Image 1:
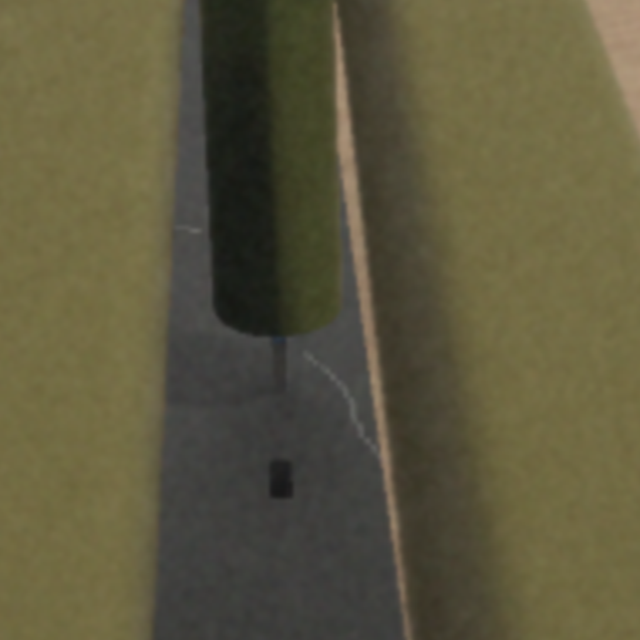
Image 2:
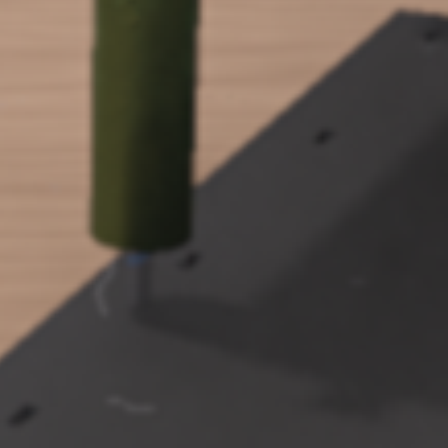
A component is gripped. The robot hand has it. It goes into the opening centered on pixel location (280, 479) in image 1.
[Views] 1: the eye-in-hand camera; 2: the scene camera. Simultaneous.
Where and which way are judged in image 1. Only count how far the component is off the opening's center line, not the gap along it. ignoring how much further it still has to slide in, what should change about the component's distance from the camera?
make it closer

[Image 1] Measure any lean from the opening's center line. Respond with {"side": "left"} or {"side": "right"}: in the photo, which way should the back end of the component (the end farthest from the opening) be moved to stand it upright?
{"side": "right"}
